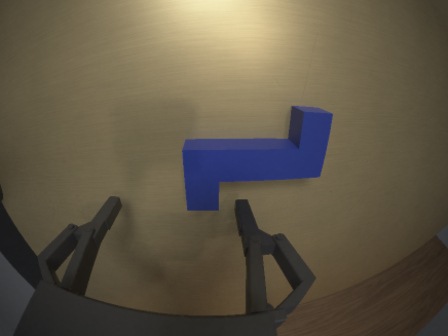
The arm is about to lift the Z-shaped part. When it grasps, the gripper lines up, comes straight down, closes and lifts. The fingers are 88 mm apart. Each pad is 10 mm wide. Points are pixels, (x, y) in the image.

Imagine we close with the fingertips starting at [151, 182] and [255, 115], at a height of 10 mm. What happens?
It slips out as the fingers close.
